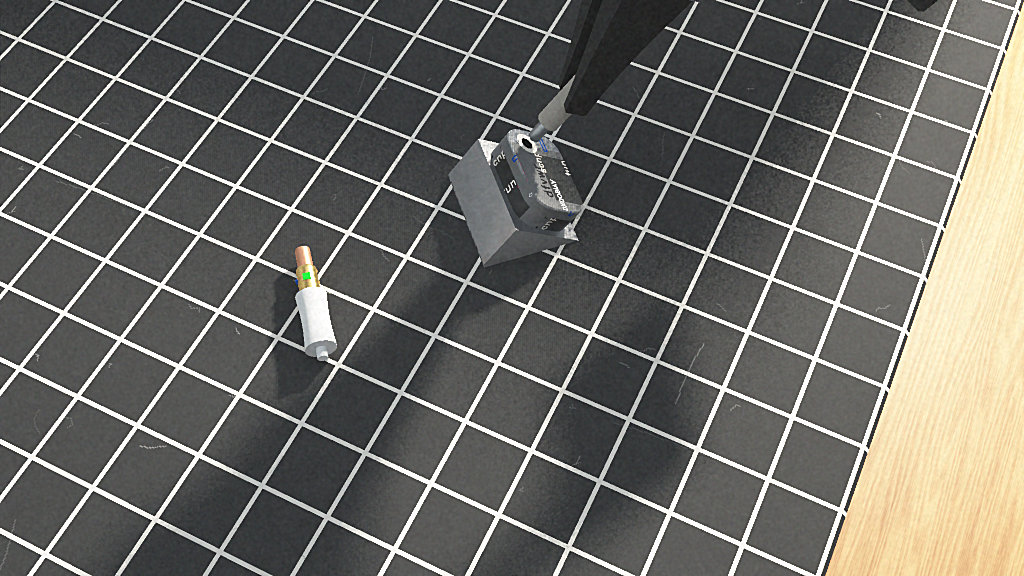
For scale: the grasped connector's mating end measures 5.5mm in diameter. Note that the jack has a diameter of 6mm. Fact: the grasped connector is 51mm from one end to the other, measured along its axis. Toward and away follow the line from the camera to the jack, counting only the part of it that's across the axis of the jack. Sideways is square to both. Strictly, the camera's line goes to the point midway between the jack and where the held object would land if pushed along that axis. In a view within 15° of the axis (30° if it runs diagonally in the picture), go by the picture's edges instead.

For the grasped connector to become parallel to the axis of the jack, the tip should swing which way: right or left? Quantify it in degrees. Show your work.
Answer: Tip at (532, 138)
20 mm back along its center line: (560, 108)
If it were straight, that would be at (560, 107)
The difference has a component of 1.0 px right
At about 2.38 px/mm, that's 1.0 / 2.38 = 0.4 mm
Its tail end leans asin(0.4 / 20) = 1° that way, so its tip points left
Answer: right, 1°
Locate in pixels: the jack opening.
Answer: (526, 143)
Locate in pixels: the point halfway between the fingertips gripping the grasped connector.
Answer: (570, 101)
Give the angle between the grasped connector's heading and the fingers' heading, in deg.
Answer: 15°
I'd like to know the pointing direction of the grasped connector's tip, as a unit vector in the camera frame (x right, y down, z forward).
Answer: [-0.57, 0.55, 0.61]
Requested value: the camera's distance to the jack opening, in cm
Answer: 49.7 cm
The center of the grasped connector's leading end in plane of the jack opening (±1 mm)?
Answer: no
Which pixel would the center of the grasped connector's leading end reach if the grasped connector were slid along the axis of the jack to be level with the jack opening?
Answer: (528, 142)
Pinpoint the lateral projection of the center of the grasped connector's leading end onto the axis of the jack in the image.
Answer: (530, 139)
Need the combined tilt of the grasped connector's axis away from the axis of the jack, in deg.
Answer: 2°
